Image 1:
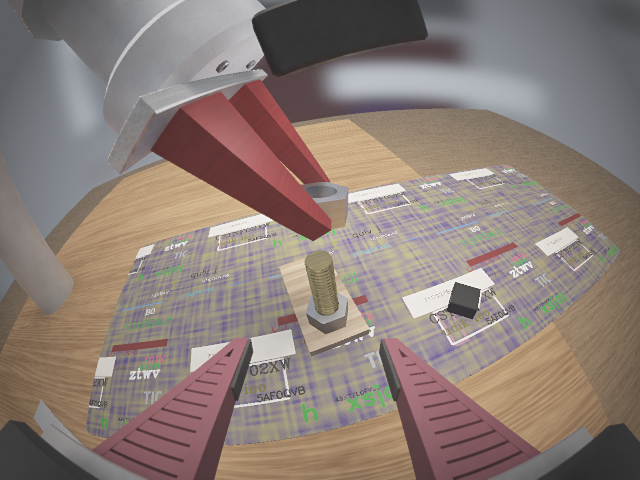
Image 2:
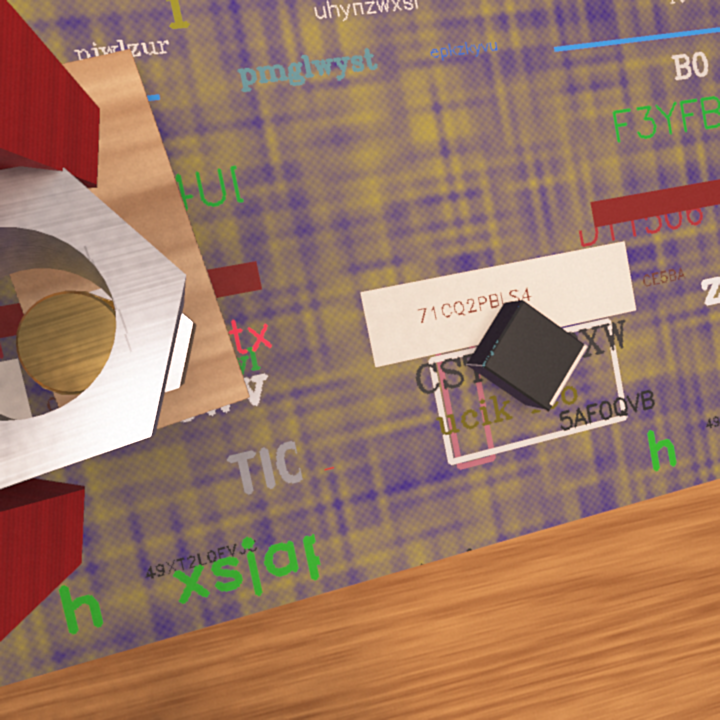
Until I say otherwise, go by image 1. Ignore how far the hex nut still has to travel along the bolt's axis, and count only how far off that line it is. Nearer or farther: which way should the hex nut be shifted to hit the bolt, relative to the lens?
Farther
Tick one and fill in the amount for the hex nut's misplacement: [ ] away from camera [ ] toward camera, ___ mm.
Toward camera, 0.7 mm
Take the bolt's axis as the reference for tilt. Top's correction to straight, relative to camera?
7° toward the camera.
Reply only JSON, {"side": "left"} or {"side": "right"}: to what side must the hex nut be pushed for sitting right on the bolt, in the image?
{"side": "left"}
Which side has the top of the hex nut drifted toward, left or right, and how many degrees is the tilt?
Right, 6°
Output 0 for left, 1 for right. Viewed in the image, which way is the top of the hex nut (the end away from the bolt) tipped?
1
